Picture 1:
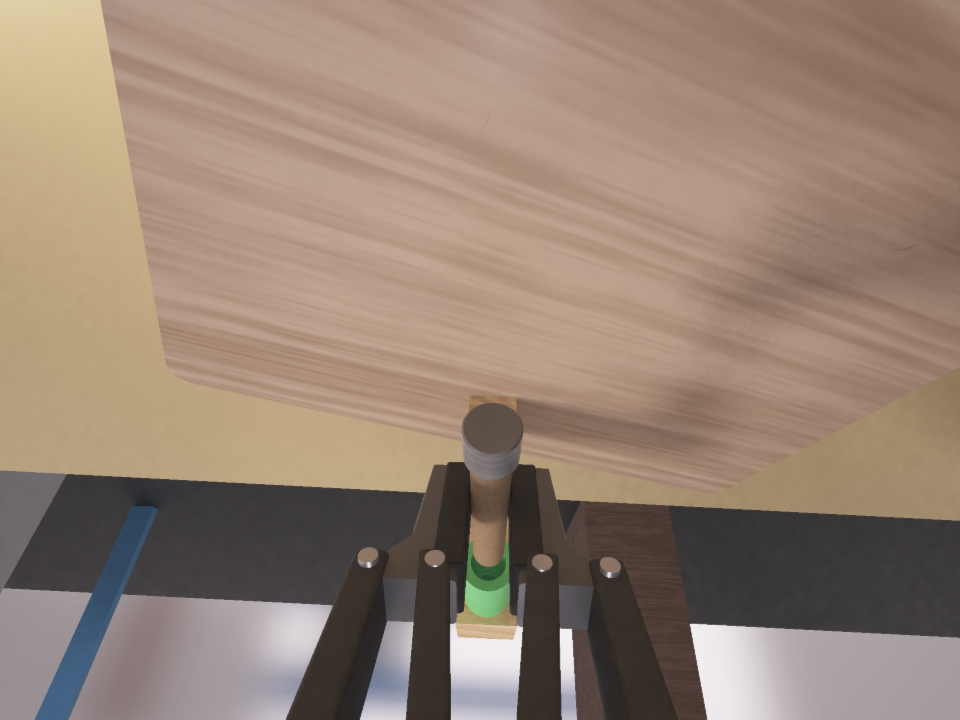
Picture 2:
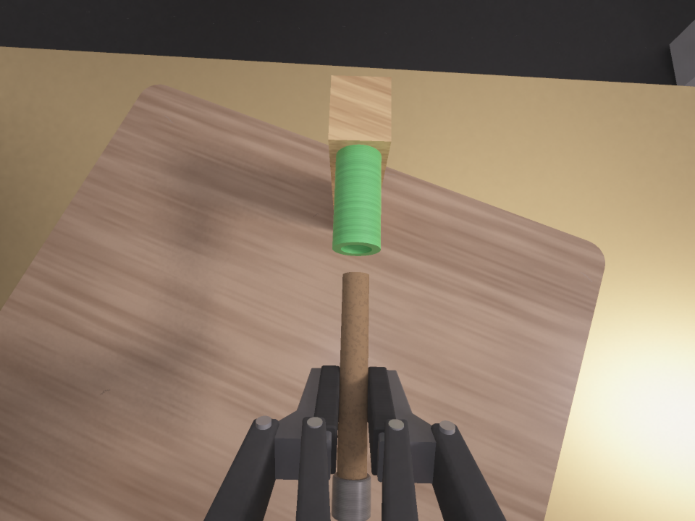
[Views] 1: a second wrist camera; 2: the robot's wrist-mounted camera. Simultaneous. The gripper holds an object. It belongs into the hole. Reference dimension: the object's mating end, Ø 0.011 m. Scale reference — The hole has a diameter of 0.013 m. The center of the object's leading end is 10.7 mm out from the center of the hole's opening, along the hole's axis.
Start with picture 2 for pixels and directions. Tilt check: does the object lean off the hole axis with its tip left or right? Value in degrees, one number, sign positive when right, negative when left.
0
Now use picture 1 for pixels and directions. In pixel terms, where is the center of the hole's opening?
(488, 562)
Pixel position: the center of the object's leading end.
(488, 550)
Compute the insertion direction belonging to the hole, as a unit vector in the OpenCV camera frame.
[0.00, 0.61, 0.80]
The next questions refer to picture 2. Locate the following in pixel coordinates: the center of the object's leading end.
(355, 275)
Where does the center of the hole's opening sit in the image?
(356, 249)
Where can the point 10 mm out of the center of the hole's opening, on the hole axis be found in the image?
(355, 272)
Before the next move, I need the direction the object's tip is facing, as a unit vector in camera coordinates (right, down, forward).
[0.03, -0.97, 0.26]
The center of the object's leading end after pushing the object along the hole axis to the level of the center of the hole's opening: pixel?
(356, 250)
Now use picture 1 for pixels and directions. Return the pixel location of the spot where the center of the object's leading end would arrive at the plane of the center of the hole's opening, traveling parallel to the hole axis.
(488, 559)
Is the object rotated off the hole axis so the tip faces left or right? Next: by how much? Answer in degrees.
0°
